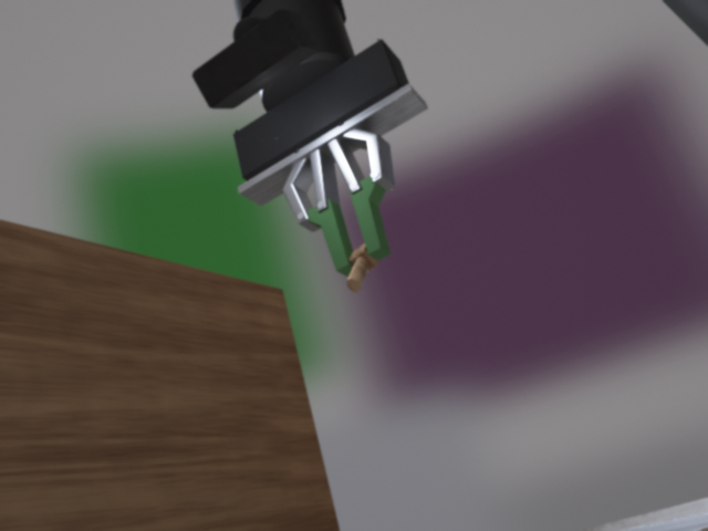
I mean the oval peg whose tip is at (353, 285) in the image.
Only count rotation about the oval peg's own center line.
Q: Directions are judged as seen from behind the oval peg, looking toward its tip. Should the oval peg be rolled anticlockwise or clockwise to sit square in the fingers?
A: Anticlockwise

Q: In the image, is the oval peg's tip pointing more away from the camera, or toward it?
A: Toward
